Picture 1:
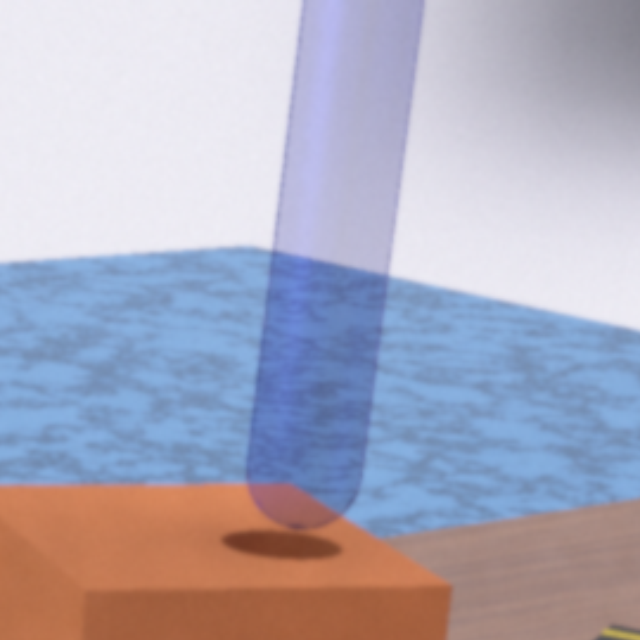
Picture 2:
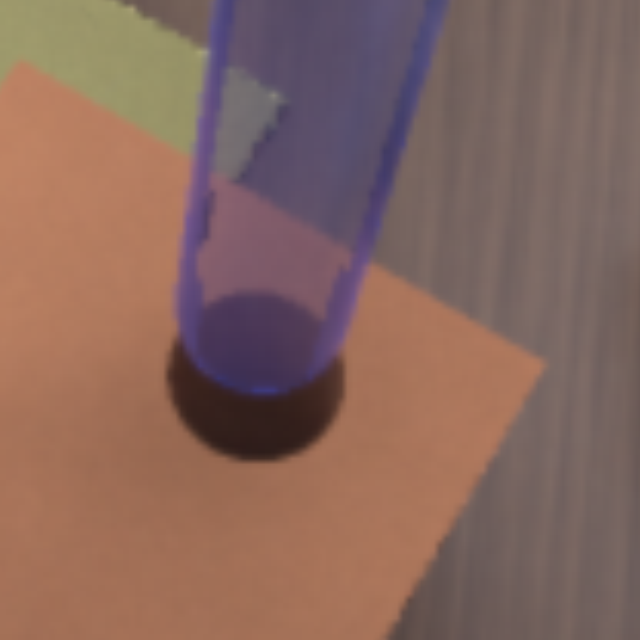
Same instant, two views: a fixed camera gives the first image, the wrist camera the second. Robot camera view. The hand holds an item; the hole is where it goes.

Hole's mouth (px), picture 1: (281, 544)
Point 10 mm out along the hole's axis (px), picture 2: (265, 339)
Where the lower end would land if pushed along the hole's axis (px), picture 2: (254, 342)
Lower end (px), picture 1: (297, 527)
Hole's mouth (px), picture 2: (256, 375)
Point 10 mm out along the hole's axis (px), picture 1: (289, 465)
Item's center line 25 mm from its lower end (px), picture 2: (281, 218)
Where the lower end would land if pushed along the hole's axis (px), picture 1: (295, 541)

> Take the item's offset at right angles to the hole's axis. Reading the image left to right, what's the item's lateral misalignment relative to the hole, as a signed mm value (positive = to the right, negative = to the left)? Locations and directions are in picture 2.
-1 mm

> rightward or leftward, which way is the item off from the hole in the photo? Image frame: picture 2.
leftward
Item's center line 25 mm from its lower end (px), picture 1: (322, 327)

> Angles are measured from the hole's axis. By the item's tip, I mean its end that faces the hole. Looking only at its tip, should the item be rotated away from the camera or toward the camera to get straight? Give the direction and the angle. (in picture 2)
Away from the camera, 2°

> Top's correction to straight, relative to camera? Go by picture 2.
2° toward the camera.

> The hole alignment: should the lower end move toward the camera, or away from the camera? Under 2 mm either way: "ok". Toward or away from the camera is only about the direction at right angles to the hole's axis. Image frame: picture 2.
Toward
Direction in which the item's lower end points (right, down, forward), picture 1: [-0.09, 0.96, 0.26]
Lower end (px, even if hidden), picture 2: (256, 335)
